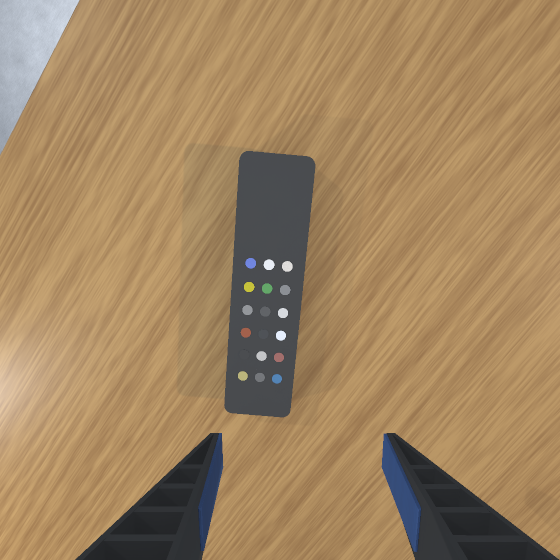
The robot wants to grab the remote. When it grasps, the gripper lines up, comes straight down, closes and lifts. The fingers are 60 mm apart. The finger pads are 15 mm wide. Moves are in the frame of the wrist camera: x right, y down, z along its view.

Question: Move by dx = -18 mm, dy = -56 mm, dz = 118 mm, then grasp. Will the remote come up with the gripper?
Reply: Yes

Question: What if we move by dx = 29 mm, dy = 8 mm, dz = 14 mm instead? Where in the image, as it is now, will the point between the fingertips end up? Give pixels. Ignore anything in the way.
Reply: [370, 452]

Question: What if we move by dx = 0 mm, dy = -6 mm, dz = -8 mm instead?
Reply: [303, 445]
